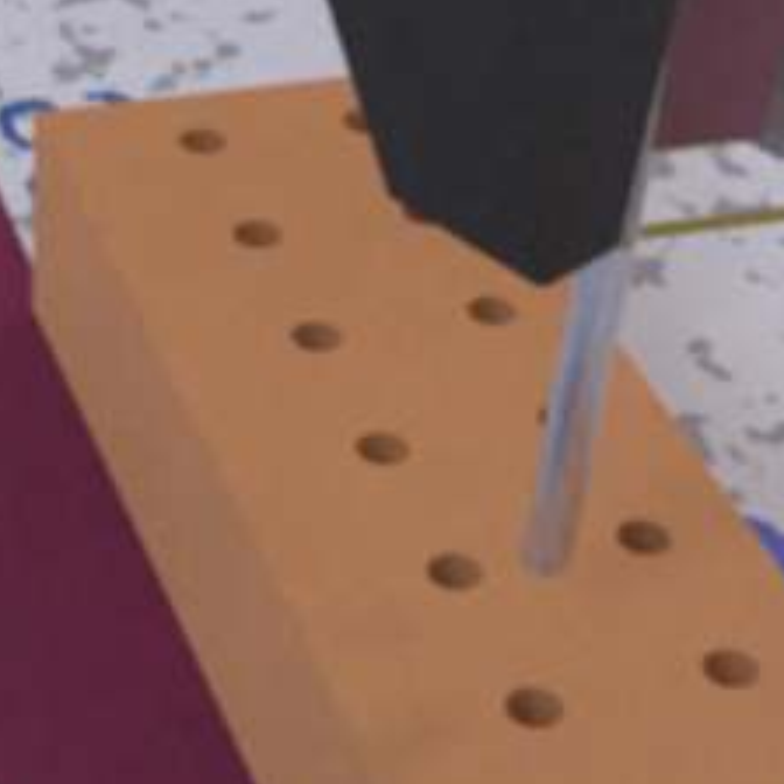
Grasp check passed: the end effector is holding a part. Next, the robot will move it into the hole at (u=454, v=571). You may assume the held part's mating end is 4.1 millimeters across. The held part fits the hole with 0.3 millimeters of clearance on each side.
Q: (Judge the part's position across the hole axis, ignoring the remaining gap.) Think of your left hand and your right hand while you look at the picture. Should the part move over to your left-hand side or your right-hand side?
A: It should move over to the left-hand side.
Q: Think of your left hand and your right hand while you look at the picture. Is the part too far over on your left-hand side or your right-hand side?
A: It's too far over on the right-hand side.
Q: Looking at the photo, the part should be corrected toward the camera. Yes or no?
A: No
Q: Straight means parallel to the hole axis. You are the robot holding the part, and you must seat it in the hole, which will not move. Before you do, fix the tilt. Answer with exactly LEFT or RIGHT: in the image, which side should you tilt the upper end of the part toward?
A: LEFT
